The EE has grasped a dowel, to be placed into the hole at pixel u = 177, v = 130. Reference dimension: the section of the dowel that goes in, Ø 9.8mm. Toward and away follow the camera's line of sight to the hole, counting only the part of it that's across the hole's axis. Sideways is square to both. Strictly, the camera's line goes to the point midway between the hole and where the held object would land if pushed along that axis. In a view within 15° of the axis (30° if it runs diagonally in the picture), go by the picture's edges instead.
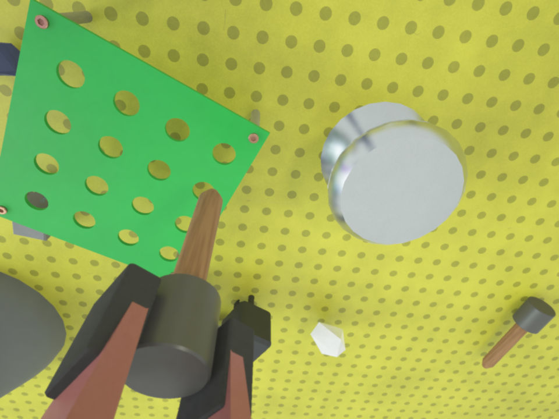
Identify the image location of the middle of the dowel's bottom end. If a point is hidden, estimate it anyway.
(212, 193)
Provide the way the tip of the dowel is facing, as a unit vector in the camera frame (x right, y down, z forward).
[-0.03, -0.53, 0.85]
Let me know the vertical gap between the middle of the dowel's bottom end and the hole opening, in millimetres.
27.0 mm
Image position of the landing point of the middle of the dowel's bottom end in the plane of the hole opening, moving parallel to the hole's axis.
(220, 166)
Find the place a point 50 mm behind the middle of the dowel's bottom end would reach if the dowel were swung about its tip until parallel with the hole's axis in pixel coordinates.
(189, 277)
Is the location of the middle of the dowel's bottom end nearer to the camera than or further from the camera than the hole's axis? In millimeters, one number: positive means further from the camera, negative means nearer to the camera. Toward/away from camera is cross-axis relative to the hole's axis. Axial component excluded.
+7.8
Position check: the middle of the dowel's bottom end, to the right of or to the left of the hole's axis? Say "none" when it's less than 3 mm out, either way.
Right
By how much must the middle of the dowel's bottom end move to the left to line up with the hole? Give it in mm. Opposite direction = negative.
+24.2
